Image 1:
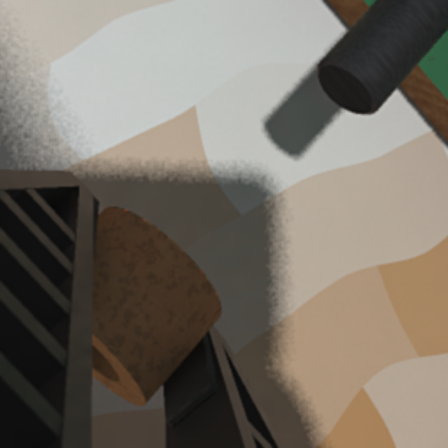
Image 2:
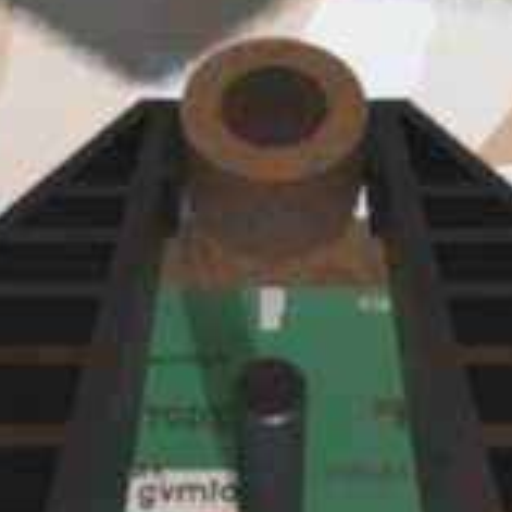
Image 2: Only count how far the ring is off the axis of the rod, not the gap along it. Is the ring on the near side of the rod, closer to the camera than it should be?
No

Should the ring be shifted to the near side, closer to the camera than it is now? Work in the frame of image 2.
Yes
